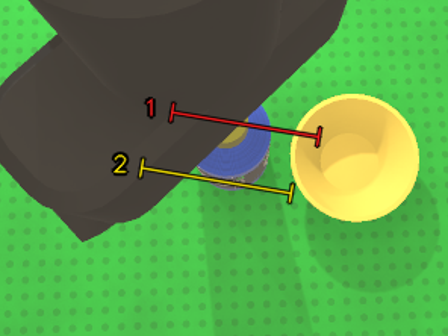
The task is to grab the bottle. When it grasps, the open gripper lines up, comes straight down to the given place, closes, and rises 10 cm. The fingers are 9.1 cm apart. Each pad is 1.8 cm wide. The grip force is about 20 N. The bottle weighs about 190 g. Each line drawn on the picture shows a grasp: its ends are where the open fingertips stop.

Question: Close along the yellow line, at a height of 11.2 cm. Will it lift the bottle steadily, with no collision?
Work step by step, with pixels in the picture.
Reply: Open fingertips: [141, 167] and [291, 193]
Way in: clear.
Between the pads: nothing. They close 1.0 cm to the side of it.
Answer: No.
